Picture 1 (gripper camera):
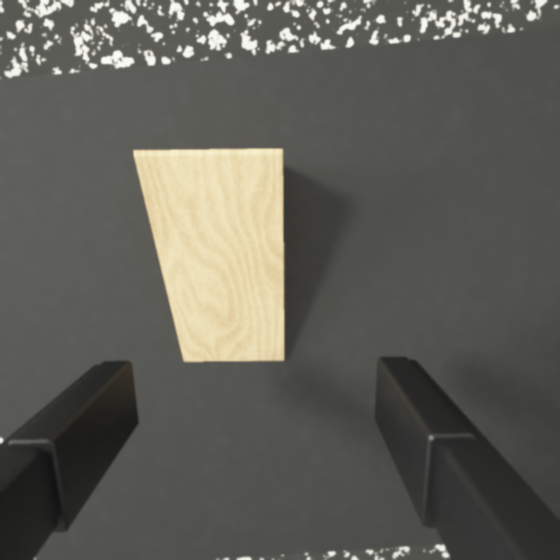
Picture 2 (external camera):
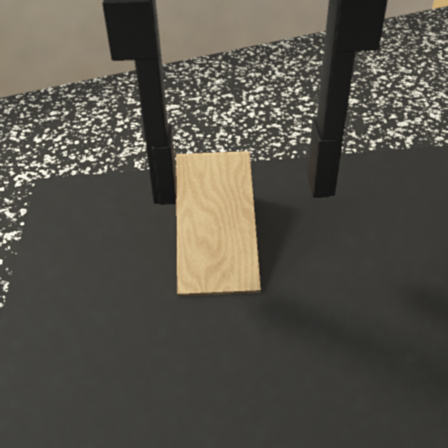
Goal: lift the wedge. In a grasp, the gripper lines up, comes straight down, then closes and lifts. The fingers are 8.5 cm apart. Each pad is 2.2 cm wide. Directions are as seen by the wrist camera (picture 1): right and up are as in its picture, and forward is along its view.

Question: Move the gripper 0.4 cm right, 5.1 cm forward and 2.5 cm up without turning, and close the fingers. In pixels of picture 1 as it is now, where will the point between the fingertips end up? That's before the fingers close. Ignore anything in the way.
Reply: (269, 308)

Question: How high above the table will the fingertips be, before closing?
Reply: 2.0 cm

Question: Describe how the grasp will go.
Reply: A finger hits the wedge on the way in.

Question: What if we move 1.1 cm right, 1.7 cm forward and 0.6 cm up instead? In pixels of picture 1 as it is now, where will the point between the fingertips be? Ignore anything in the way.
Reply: (286, 362)

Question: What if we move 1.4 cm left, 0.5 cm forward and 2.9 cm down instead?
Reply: (219, 465)

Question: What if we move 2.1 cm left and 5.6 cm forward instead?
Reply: (223, 355)

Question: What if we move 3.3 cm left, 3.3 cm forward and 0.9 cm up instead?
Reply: (189, 347)

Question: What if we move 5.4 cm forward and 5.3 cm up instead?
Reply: (263, 253)

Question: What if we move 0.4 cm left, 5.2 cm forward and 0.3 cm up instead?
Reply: (255, 351)
